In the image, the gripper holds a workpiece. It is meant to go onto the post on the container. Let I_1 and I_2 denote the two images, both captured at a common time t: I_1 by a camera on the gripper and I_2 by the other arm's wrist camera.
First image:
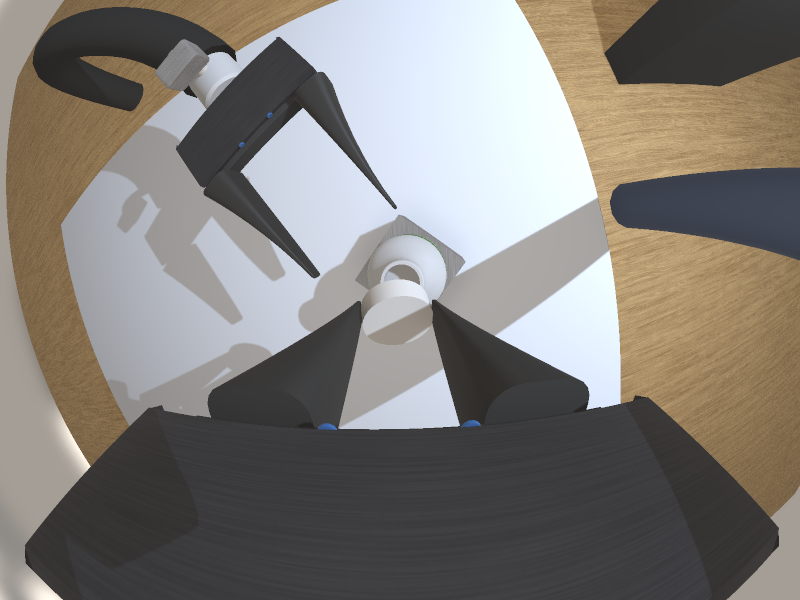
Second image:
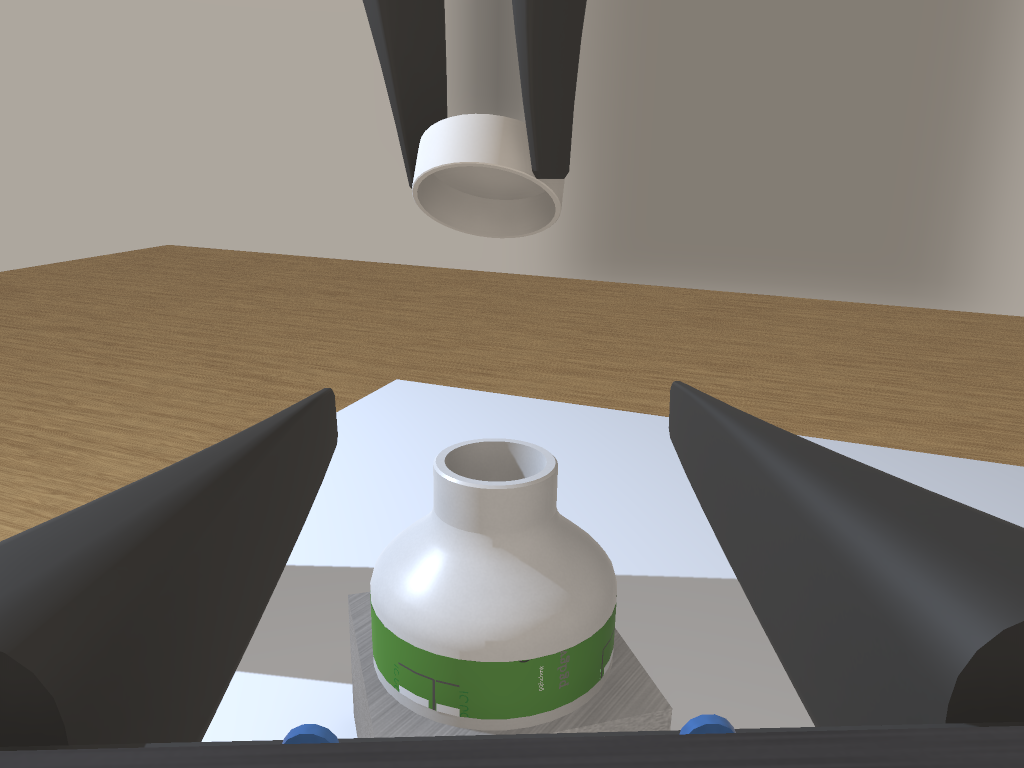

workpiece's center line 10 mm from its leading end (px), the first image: (397, 316)
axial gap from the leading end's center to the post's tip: 79 mm
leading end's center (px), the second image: (486, 204)
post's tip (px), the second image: (495, 460)

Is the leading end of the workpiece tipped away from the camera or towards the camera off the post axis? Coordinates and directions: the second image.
towards

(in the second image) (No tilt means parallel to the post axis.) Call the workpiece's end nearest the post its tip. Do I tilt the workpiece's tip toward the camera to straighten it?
No.
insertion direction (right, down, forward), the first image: [0.12, -0.24, 0.96]
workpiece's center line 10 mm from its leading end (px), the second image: (490, 173)
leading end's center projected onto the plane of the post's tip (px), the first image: (407, 282)
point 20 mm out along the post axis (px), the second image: (496, 400)

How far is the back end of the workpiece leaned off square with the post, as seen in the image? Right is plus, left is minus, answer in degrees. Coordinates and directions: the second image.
7°

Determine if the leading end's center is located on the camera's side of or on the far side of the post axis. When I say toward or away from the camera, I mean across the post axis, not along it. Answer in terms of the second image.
far side
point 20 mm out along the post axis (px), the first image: (398, 286)
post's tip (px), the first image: (401, 282)
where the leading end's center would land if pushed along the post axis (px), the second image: (484, 456)
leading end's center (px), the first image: (394, 305)

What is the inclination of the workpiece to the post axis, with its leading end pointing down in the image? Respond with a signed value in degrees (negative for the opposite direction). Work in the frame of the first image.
-29

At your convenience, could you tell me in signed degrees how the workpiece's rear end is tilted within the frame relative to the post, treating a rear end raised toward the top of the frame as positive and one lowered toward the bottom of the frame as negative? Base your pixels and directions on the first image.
-29°

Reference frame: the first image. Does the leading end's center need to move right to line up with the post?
no
